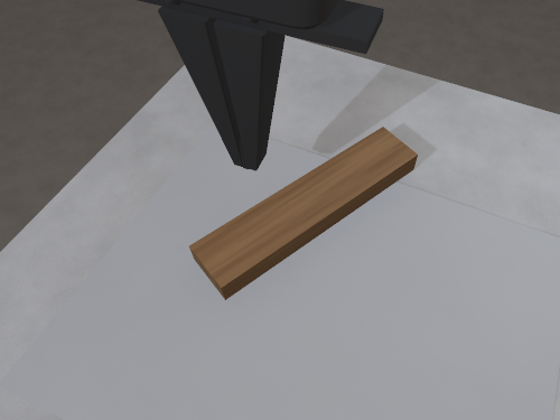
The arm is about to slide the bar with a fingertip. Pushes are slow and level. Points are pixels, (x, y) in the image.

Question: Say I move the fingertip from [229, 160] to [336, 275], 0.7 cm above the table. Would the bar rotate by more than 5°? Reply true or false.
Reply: true
